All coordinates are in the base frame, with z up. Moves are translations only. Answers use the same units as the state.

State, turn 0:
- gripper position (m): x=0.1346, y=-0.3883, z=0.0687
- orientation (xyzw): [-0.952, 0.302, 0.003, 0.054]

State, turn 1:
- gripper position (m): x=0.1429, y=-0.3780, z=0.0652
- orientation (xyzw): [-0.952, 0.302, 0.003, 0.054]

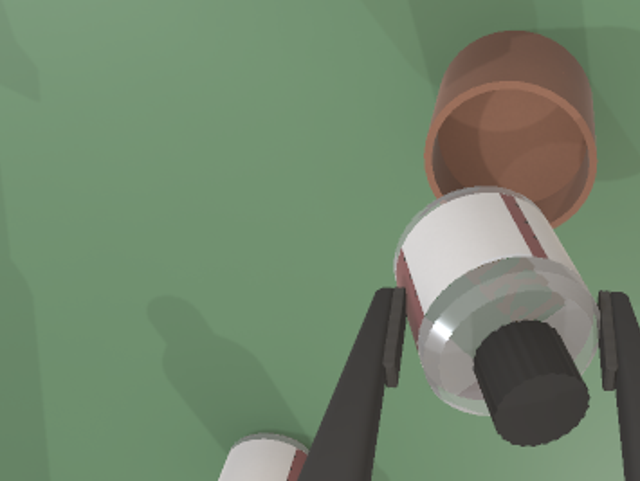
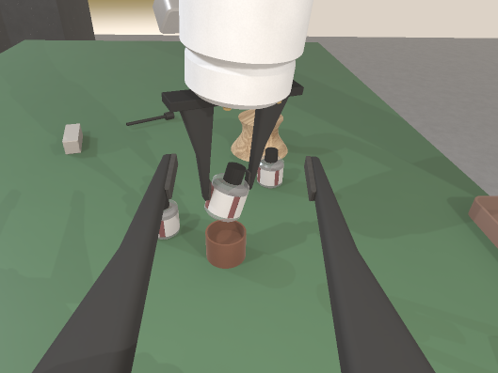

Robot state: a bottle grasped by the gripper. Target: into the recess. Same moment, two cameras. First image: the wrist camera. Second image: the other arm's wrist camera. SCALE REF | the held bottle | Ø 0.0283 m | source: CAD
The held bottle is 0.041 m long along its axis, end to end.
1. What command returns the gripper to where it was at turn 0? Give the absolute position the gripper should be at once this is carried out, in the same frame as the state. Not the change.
x=0.1346, y=-0.3883, z=0.0687

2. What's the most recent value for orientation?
[-0.952, 0.302, 0.003, 0.054]

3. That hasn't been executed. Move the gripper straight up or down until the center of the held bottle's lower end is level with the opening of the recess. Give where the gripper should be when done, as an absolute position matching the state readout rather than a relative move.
x=0.1429, y=-0.3780, z=0.0410
